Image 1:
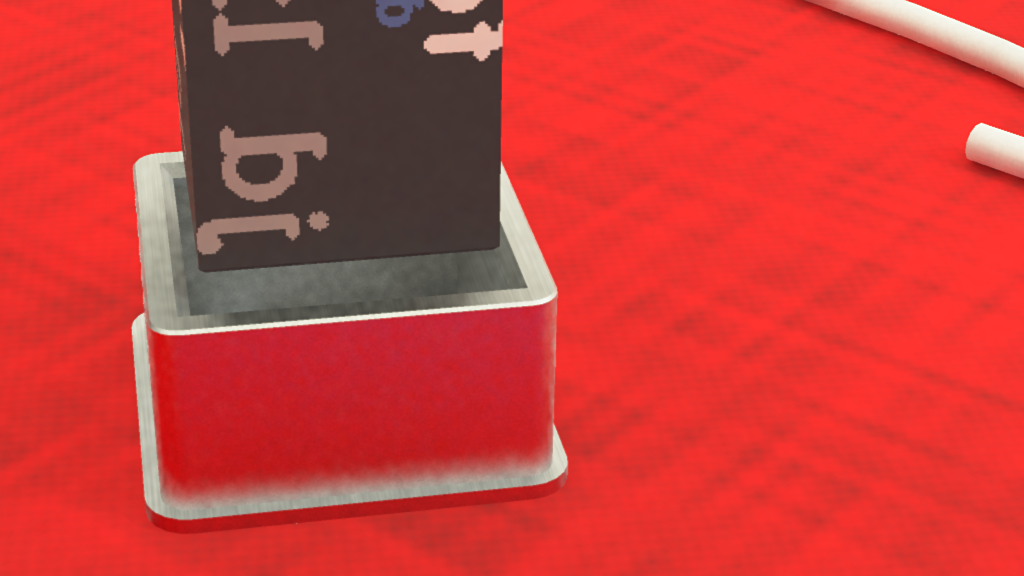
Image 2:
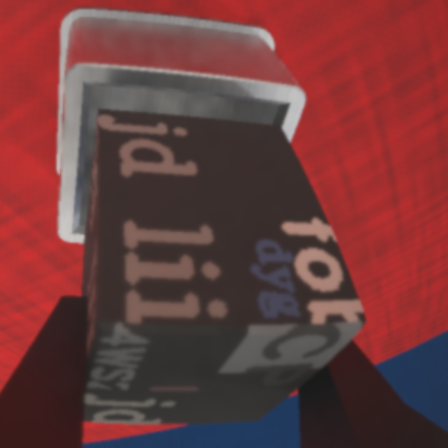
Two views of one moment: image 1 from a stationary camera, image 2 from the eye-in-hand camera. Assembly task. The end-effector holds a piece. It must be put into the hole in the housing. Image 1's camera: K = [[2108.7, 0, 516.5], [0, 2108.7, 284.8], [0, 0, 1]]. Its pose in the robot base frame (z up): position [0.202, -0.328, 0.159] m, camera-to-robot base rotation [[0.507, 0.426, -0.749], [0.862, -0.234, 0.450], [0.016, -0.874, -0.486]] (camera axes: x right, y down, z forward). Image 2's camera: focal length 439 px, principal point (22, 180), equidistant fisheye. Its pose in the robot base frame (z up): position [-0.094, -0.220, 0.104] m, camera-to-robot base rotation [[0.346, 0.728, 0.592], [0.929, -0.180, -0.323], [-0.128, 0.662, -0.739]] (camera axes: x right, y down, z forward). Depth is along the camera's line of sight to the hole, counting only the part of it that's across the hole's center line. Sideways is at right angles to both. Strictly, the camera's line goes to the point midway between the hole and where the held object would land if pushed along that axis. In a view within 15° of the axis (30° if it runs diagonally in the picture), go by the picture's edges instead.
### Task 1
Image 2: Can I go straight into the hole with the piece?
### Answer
Yes. It's lined up and straight, so push it straight in.
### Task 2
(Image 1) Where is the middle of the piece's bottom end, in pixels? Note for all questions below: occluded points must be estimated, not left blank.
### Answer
(333, 197)
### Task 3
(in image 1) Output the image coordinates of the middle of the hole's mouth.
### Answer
(334, 222)
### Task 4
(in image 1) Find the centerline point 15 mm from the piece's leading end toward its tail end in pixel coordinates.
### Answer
(330, 94)
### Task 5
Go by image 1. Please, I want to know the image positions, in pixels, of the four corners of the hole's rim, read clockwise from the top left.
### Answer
(172, 167), (457, 147), (512, 282), (190, 309)
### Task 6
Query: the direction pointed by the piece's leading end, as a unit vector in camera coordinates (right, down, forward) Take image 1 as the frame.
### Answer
[-0.02, 0.87, 0.49]
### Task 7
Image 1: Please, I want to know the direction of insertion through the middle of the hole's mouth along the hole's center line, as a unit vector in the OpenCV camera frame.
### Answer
[-0.02, 0.87, 0.49]
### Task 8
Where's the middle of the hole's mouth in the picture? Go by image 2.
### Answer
(173, 175)
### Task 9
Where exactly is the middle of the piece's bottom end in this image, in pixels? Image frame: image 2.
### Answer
(175, 186)
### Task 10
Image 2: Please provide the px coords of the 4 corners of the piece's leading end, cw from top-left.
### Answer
(102, 110), (275, 126), (227, 244), (87, 235)
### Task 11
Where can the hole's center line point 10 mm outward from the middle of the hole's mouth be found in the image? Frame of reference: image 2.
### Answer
(179, 206)
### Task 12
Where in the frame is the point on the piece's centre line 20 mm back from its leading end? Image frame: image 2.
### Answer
(187, 257)
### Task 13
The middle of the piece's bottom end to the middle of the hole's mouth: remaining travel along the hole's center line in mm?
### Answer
3.8 mm
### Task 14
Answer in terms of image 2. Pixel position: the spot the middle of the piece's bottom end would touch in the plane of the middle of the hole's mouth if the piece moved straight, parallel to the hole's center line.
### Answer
(173, 175)
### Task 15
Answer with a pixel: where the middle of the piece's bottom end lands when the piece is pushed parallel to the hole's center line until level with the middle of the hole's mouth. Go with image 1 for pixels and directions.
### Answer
(334, 222)
